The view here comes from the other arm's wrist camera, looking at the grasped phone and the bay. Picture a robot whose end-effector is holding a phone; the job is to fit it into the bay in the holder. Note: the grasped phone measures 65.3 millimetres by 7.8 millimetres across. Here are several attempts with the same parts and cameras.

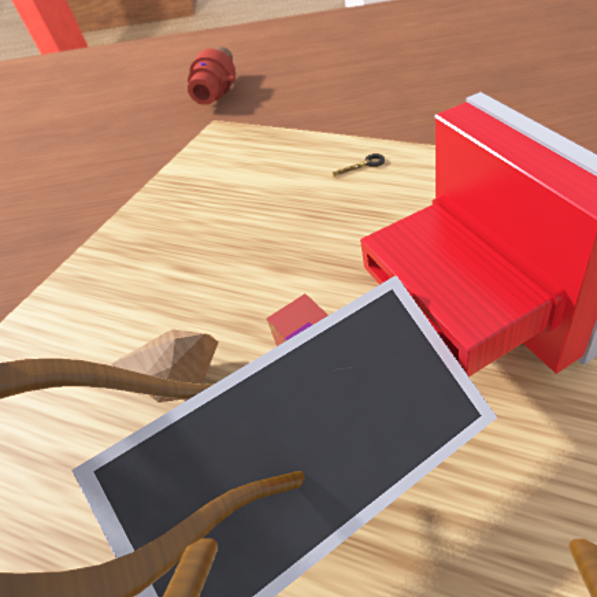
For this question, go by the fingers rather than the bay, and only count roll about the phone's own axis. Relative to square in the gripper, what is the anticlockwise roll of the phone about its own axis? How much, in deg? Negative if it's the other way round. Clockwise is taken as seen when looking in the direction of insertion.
-27
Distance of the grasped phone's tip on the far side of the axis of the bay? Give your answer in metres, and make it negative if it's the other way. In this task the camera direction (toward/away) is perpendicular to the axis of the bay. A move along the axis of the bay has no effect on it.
-0.0149

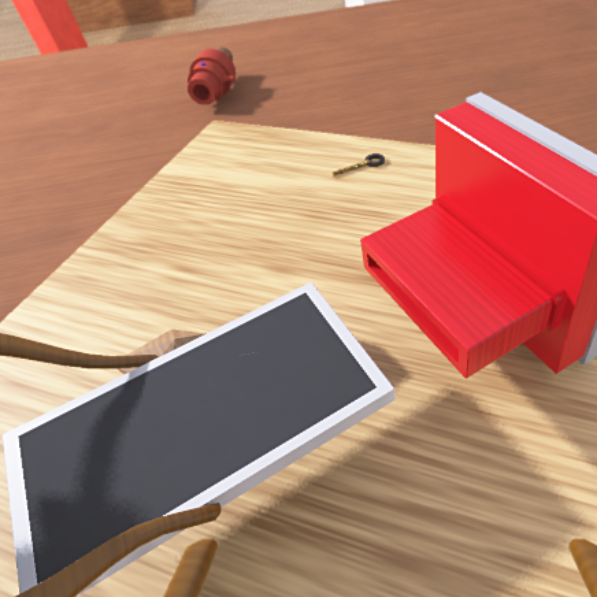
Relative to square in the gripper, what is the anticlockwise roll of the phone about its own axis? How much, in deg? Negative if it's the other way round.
0
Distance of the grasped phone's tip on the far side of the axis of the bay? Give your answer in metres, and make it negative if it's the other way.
0.0000

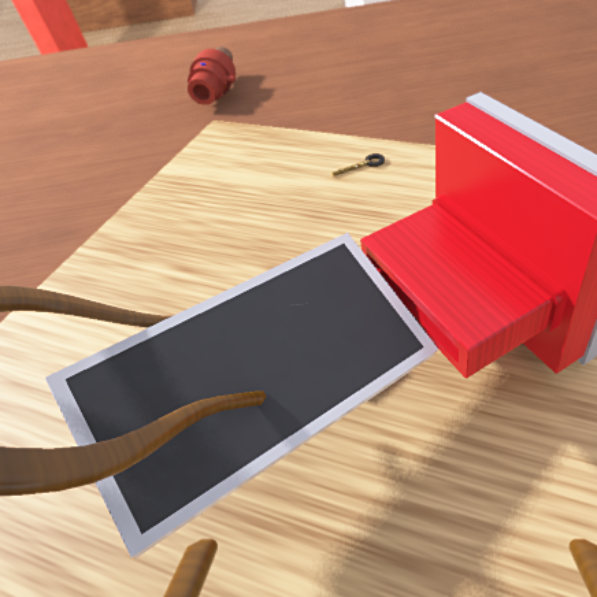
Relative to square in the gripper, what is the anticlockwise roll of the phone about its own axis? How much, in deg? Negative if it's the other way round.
-21
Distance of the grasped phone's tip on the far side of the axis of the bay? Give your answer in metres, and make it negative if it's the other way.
0.0067
